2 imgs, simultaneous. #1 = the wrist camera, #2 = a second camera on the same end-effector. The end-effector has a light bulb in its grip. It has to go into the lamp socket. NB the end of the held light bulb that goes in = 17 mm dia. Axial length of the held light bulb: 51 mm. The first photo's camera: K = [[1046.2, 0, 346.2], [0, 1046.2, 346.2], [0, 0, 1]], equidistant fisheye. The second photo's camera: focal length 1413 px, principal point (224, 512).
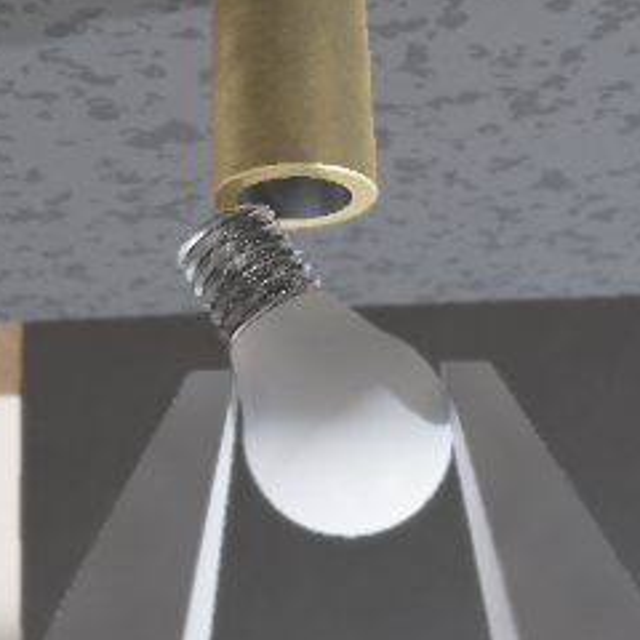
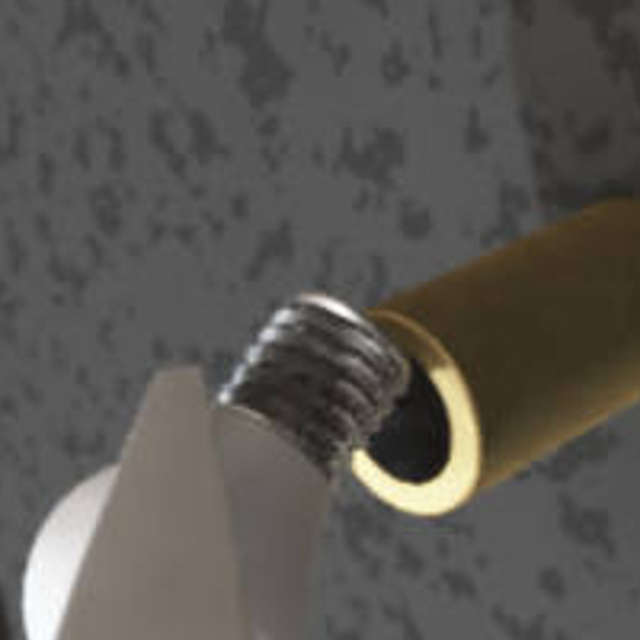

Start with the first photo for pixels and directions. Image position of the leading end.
(222, 234)

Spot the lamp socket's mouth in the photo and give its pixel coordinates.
(294, 199)

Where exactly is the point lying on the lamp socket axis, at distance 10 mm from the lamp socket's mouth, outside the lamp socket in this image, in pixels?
(296, 260)

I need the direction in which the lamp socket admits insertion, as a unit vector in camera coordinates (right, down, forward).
[-0.04, -0.97, 0.24]

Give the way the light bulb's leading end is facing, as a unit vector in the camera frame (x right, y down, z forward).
[-0.53, -0.82, 0.22]

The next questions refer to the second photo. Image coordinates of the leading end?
(349, 339)

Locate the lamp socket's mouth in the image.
(395, 415)

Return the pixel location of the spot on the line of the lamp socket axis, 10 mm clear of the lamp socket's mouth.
(334, 447)

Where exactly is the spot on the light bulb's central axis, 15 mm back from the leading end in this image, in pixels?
(276, 443)

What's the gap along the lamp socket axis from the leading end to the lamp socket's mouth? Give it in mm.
5.0 mm

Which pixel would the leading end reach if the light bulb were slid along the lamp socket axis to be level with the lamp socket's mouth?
(380, 324)

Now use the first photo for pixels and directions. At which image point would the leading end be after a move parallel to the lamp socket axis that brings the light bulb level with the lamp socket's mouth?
(222, 203)

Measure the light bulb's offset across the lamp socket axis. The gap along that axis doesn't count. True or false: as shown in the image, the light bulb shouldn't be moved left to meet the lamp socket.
True

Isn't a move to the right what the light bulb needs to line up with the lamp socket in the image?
Yes

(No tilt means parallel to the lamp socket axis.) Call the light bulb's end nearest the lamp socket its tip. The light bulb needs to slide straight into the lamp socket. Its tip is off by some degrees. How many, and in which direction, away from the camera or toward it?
4 degrees, away from the camera.

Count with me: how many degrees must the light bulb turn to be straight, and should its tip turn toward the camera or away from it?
4 degrees, toward the camera.

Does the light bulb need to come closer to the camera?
Yes.

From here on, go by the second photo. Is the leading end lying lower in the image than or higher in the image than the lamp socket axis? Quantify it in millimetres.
Higher, 10.1 mm

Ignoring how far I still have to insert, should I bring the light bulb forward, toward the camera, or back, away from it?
I should bring it back.
